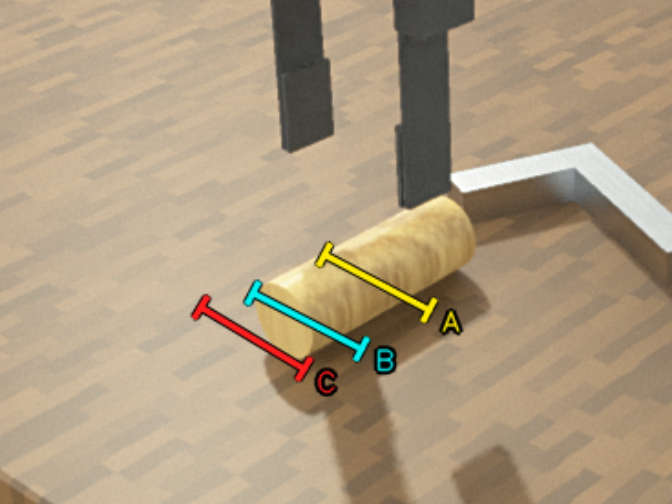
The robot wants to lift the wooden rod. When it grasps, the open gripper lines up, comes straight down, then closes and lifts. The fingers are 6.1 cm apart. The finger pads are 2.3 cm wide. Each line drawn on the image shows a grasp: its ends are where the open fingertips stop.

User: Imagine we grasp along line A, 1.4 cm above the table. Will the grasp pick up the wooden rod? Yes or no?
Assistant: Yes
